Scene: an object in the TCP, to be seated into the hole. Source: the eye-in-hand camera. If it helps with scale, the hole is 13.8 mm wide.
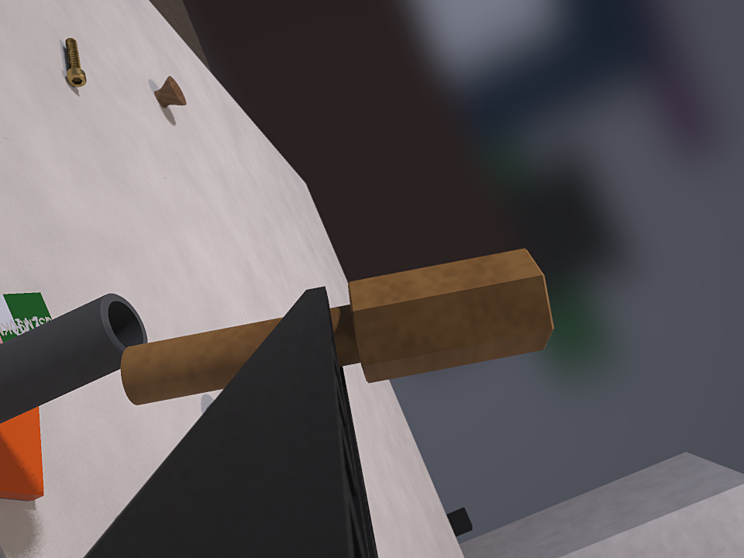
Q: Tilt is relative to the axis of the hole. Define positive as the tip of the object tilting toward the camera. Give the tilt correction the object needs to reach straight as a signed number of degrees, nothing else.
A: -4
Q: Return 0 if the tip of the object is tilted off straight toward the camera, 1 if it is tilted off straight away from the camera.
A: 0
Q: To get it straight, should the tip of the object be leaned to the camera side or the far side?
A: Lean it 4° to the far side.
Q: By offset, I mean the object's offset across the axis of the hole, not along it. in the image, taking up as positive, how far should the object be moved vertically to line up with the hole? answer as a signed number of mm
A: +11.5 mm
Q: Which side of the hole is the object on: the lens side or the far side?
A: the lens side
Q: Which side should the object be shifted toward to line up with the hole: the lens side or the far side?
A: the far side
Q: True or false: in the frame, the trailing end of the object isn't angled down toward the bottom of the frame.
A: False
